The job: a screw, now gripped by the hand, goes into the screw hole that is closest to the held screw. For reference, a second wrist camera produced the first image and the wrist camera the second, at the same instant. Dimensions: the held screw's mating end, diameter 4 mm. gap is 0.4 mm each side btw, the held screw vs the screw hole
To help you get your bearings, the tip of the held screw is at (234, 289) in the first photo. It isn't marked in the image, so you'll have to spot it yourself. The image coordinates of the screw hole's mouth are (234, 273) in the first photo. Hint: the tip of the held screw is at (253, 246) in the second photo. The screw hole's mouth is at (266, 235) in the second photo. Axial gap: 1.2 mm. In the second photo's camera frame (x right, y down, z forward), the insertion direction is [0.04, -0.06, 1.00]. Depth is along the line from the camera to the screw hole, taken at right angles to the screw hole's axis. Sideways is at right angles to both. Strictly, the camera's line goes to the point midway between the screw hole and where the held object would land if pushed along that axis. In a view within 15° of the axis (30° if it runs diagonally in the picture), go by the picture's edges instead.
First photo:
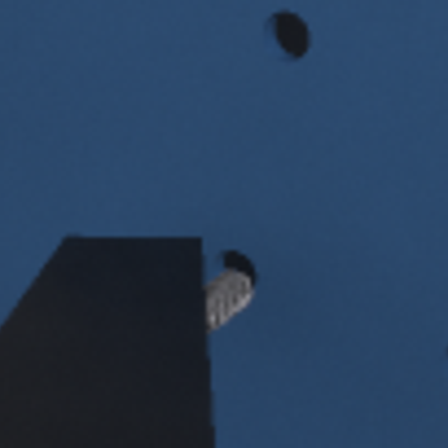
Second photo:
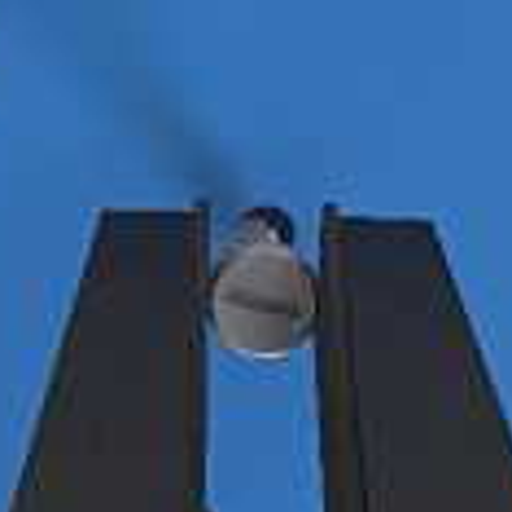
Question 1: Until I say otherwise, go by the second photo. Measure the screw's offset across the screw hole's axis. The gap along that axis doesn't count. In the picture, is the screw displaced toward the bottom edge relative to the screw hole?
Yes

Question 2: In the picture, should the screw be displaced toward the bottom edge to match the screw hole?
No
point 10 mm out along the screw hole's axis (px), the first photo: (187, 308)
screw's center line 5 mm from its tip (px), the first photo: (211, 306)
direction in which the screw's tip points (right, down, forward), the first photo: [0.39, -0.30, 0.87]
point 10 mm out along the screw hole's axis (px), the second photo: (271, 260)
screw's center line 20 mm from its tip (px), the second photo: (263, 300)
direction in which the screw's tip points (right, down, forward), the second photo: [0.04, -0.06, 1.00]
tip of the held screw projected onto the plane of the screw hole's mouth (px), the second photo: (252, 243)
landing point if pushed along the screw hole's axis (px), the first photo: (240, 285)
